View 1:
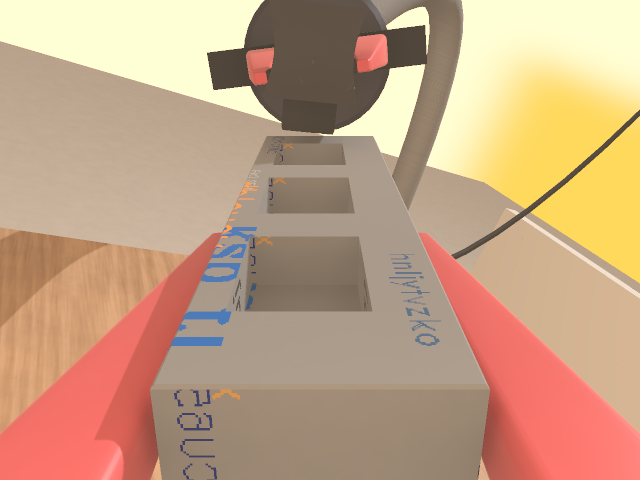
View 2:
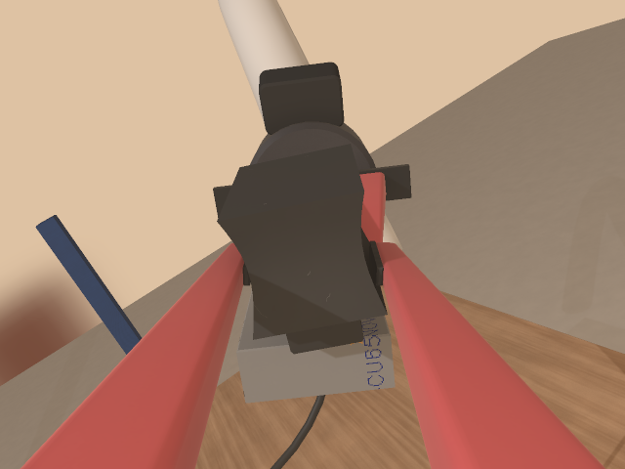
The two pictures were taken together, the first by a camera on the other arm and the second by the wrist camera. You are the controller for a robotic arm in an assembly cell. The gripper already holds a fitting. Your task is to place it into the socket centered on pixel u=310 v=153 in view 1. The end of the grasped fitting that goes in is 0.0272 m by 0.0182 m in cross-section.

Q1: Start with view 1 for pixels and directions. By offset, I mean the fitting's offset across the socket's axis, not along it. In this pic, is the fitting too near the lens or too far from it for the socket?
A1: Too far

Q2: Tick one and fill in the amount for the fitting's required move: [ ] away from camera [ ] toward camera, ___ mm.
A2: Toward camera, 24.9 mm

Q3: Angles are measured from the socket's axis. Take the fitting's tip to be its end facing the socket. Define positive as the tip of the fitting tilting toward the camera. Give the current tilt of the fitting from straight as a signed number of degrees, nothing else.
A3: 5

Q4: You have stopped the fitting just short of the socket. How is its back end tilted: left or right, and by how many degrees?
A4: Right, 5°

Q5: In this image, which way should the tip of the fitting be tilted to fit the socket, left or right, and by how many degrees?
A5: Right, 5 degrees
